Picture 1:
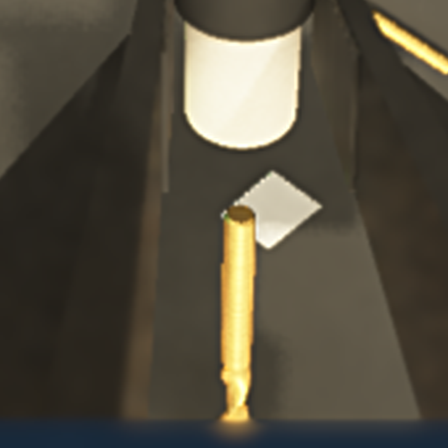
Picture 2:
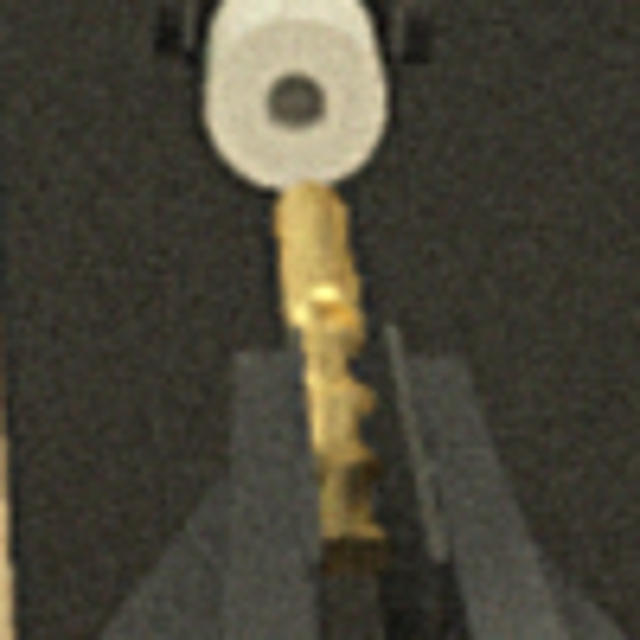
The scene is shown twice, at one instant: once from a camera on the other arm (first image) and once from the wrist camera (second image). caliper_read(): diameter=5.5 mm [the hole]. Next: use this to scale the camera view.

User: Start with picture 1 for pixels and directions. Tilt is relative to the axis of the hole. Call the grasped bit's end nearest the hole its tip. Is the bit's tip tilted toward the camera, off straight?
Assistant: No.
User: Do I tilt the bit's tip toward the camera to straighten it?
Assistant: Yes.
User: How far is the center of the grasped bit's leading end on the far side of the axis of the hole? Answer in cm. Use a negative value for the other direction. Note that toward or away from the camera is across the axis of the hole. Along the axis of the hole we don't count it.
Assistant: 0.17
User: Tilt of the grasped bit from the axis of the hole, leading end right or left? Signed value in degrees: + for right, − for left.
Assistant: 0
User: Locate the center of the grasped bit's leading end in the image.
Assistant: (240, 213)
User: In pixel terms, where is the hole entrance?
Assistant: (240, 105)
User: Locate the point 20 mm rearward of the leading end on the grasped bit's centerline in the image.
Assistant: (237, 306)
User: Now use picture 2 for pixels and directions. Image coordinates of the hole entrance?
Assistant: (295, 104)
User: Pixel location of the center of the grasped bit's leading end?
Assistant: (309, 209)
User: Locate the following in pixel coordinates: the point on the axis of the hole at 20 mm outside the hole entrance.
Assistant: (301, 173)
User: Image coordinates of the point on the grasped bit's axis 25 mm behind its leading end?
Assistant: (320, 295)
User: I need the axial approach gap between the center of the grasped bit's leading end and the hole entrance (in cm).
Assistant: 2.40
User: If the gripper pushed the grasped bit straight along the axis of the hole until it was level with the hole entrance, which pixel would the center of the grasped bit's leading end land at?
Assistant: (301, 122)
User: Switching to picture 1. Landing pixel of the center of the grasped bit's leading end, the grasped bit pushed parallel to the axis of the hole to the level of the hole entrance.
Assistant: (243, 97)
